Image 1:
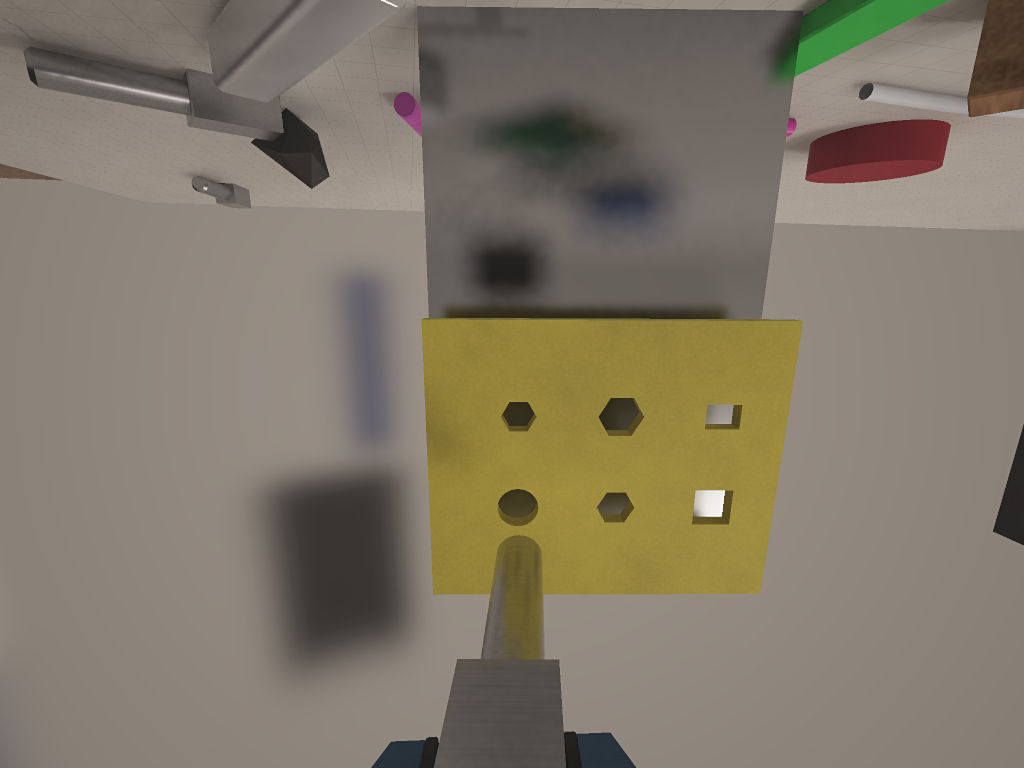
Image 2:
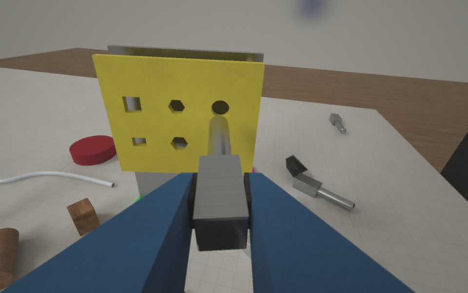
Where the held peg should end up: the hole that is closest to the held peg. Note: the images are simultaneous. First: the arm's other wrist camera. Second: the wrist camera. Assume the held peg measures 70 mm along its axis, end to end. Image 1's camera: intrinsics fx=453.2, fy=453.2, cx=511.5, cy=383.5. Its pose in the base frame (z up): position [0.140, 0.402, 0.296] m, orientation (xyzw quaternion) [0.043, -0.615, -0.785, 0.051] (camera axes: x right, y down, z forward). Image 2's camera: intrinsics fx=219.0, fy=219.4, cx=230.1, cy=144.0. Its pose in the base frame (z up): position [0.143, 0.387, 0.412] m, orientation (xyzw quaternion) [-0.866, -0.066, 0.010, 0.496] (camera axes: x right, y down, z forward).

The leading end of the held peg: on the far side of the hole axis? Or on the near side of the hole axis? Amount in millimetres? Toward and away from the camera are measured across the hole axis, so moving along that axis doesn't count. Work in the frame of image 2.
0.0 mm
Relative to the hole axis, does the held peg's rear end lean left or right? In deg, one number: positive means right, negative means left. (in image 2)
4
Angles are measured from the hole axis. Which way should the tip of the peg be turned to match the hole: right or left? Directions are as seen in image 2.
Right
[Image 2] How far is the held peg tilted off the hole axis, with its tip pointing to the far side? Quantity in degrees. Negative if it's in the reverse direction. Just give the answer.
-2
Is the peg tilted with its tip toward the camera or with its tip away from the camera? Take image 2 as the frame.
It's tilted 2° with its tip toward the camera.
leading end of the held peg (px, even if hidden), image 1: (519, 552)
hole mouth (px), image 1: (517, 507)
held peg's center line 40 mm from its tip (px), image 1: (510, 700)
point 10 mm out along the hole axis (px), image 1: (518, 527)
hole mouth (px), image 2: (220, 109)
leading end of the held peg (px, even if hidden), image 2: (218, 123)
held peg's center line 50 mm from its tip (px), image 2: (220, 187)
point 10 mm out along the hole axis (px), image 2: (219, 115)
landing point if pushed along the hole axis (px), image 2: (220, 109)
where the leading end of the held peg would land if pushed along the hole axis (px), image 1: (517, 507)
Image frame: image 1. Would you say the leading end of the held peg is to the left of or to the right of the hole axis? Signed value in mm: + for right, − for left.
0.0
